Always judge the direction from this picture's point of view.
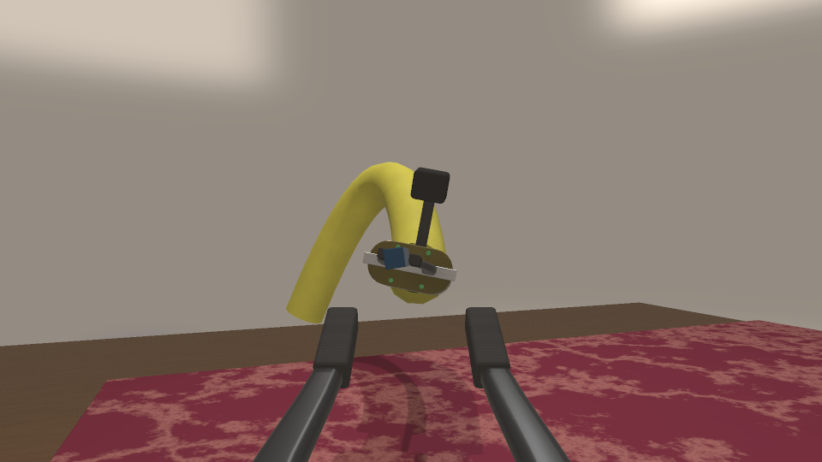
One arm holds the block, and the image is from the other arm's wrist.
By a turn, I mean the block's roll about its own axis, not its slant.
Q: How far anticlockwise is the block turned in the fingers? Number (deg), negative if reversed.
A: 19

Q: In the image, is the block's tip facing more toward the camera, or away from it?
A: Toward
